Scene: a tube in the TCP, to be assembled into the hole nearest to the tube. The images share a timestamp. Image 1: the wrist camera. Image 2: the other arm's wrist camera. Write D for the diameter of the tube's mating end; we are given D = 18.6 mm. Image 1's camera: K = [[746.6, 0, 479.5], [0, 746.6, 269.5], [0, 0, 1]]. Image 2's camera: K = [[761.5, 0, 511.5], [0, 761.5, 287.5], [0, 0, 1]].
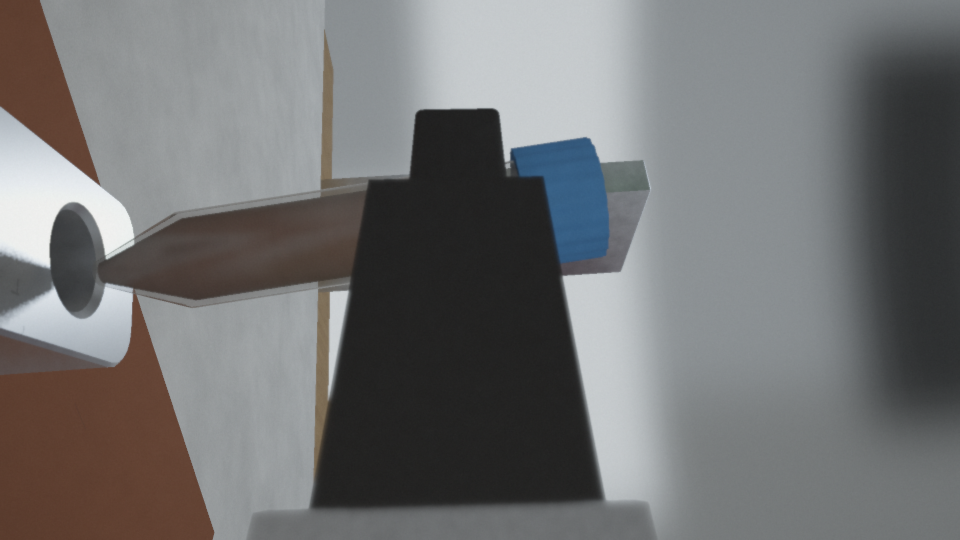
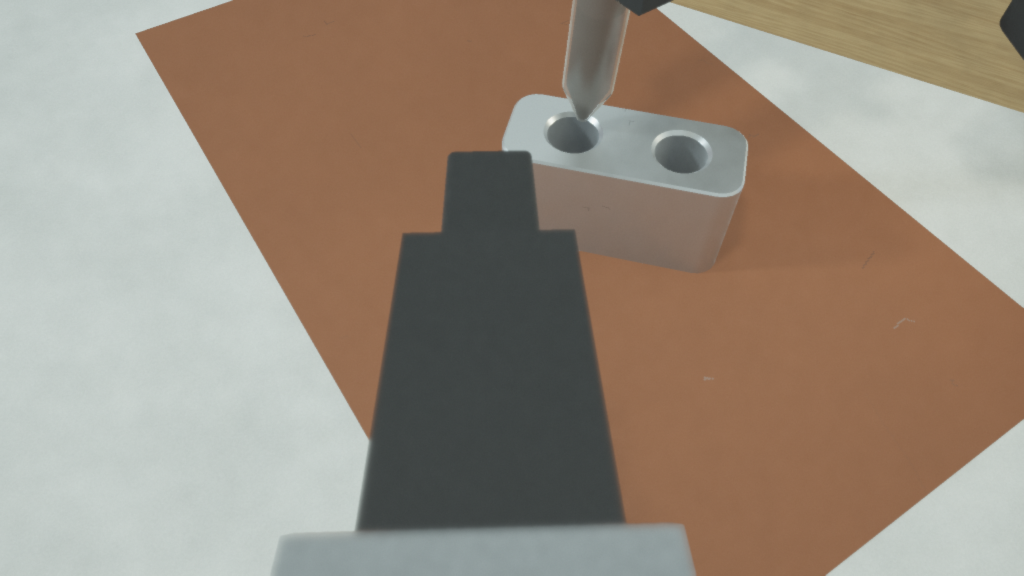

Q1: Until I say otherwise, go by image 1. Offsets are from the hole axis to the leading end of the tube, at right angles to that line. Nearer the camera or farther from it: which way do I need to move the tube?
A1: Farther from it.
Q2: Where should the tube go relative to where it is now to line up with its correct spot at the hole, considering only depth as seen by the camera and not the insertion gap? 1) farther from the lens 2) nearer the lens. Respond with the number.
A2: 1
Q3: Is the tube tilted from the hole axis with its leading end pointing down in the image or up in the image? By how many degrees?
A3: 5 degrees down
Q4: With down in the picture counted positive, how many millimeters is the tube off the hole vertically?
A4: 2.7 mm
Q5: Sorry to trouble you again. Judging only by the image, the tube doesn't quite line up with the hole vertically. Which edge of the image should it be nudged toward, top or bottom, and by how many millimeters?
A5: Top, 2.7 mm
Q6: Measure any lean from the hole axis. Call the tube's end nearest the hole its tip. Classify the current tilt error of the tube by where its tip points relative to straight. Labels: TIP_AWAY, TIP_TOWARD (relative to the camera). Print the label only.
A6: TIP_AWAY
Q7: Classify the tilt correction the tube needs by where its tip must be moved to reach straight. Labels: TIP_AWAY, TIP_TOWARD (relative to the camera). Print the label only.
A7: TIP_TOWARD
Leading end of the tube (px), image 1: [98, 273]
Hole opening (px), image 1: [80, 260]
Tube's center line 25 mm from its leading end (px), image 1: [229, 253]
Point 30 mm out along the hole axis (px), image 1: [236, 250]
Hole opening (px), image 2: [573, 132]
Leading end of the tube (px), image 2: [582, 117]
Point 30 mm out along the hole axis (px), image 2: [579, 68]
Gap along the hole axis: 4.8 mm
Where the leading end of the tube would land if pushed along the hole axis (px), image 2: [581, 126]
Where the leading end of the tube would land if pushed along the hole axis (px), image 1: [72, 275]
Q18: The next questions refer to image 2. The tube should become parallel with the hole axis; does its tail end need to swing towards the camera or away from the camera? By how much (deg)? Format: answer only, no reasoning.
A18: 5 degrees away
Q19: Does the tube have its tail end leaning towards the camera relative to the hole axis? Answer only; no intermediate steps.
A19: Yes
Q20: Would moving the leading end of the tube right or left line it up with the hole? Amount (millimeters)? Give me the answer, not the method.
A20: 2.9 mm left
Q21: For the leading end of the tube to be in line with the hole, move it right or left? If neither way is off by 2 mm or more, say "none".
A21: Left
